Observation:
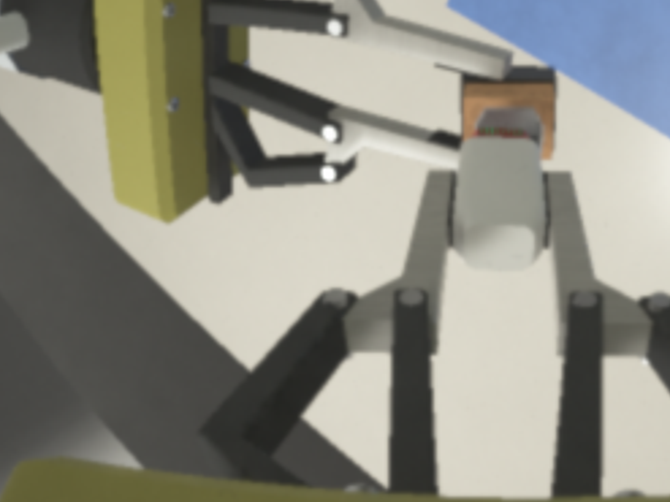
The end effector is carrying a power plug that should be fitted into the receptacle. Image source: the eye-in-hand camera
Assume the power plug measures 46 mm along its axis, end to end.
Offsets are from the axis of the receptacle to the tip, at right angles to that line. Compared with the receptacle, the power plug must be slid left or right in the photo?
Right
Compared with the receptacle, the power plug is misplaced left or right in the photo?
Left
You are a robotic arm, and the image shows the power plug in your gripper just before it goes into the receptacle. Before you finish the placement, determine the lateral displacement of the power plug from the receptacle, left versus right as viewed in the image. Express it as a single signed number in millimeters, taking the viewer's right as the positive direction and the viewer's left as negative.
-2.7 mm
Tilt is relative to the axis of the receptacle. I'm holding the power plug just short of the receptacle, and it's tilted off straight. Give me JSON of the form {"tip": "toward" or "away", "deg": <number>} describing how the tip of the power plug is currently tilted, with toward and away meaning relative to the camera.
{"tip": "toward", "deg": 5}
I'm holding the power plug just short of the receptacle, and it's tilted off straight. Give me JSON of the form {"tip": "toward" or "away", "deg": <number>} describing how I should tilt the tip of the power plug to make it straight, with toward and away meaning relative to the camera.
{"tip": "away", "deg": 5}
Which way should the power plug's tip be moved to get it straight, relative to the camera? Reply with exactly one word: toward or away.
away
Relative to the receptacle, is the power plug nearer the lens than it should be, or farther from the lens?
Farther
